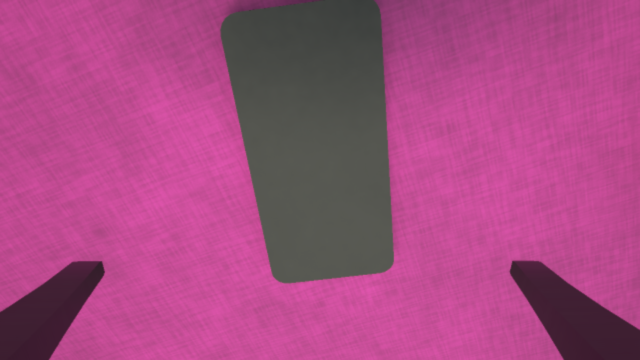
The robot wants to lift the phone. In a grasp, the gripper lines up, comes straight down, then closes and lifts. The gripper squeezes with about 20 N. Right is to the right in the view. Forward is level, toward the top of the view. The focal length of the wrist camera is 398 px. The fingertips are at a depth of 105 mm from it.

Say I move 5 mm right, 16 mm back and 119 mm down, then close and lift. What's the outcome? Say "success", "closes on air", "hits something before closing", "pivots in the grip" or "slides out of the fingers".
success

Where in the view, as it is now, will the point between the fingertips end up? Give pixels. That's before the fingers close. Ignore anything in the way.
(319, 157)

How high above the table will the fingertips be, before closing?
5 mm
